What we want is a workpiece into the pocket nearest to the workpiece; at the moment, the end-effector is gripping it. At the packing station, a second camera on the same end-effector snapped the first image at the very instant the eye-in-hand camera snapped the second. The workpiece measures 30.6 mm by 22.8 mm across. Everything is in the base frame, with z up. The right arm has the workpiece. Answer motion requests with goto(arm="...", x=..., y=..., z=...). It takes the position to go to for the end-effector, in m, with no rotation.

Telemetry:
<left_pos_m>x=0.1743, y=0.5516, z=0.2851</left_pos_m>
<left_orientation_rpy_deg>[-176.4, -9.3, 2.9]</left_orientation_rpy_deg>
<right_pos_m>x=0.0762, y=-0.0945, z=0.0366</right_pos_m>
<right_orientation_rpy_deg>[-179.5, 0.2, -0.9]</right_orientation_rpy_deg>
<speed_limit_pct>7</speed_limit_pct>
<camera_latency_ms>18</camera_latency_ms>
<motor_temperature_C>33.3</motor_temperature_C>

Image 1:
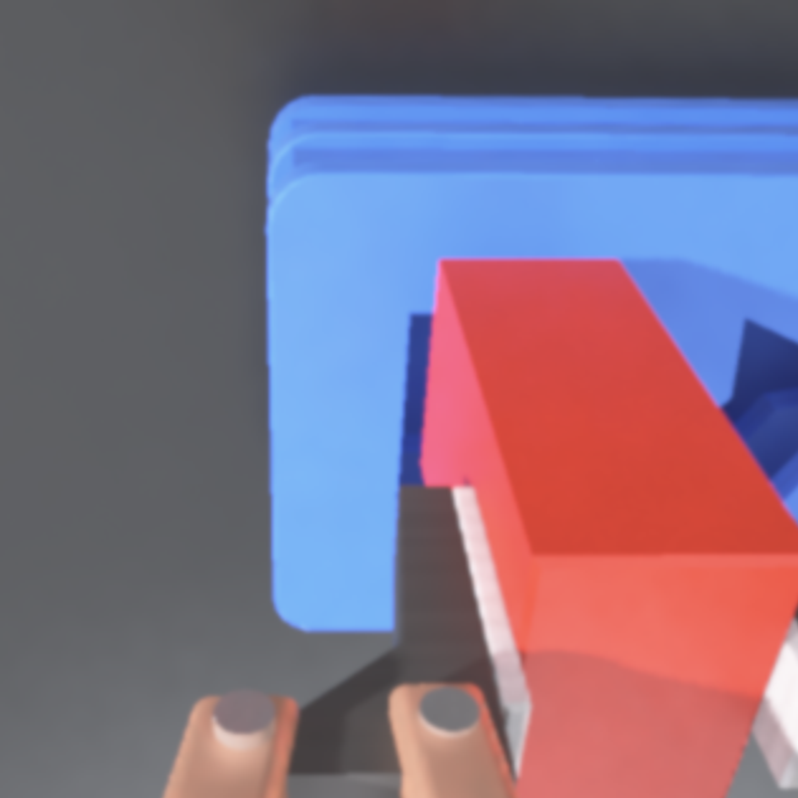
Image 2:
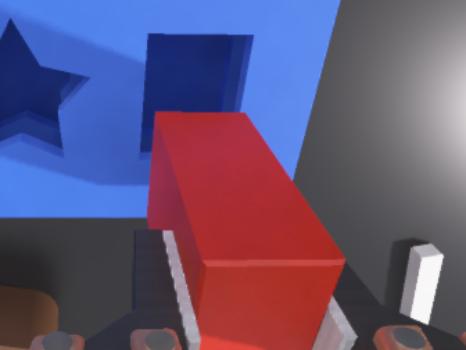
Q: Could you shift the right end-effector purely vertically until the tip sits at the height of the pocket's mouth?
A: goto(arm="right", x=0.0762, y=-0.0945, z=0.0271)
